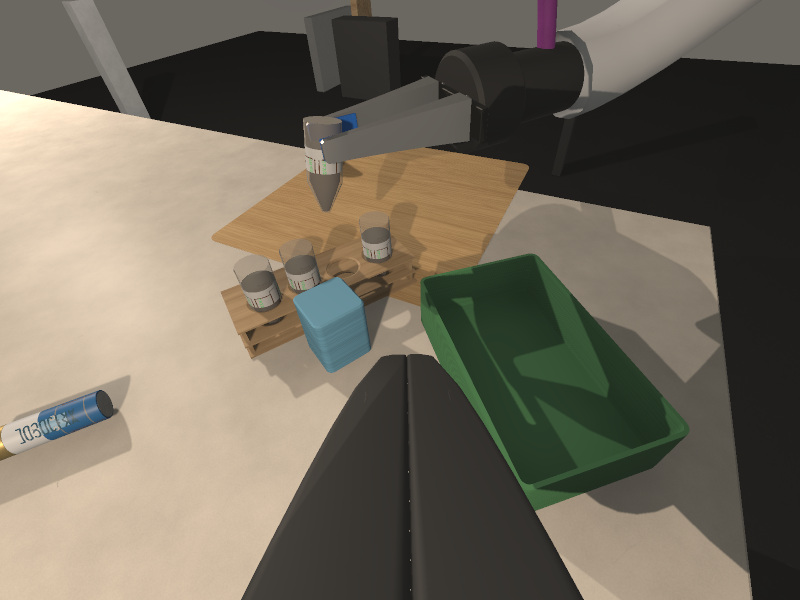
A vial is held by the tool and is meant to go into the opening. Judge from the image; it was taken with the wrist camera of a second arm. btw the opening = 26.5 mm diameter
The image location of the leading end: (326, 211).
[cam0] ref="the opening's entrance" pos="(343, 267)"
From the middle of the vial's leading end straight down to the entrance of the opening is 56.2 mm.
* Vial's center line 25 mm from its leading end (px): (324, 178)
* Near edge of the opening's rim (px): (345, 276)
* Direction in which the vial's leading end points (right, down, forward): [-0.09, 0.82, 0.57]
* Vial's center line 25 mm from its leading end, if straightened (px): (319, 181)
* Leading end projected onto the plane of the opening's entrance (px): (338, 267)

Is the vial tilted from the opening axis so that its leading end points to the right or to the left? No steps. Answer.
Left

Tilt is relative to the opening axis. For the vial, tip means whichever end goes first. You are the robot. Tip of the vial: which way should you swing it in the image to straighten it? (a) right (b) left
a

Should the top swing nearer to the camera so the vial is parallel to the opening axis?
Yes

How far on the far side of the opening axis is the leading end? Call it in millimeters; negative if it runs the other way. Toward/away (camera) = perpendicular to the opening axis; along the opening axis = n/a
1.4
